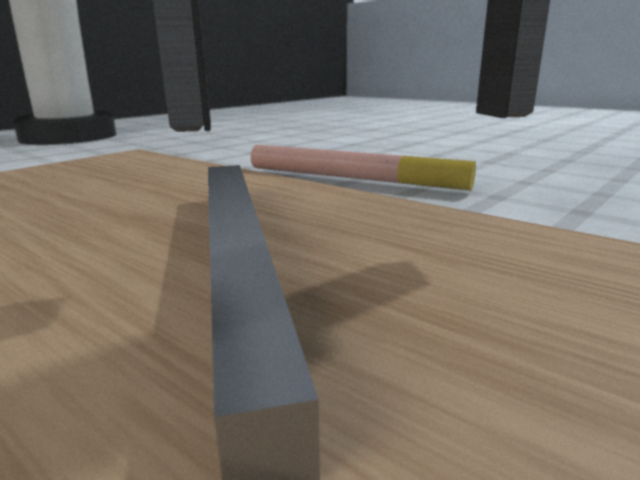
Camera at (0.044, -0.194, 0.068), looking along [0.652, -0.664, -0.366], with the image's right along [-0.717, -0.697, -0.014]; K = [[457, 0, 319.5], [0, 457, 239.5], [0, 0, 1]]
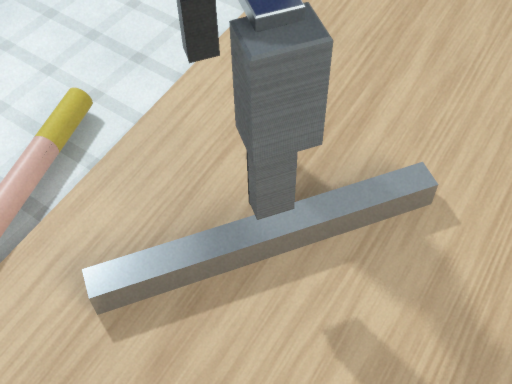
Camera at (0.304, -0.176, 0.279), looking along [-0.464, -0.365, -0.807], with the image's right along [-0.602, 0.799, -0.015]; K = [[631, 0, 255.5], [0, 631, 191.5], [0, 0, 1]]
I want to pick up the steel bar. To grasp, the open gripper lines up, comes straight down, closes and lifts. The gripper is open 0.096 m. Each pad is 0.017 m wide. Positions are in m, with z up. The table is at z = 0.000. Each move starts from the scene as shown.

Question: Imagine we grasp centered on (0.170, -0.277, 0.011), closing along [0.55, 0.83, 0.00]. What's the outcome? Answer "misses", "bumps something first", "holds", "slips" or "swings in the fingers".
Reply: holds

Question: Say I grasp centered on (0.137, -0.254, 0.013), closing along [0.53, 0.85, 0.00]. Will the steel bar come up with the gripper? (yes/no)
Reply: yes

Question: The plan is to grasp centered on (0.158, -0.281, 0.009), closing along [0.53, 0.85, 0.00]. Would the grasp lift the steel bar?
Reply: Yes
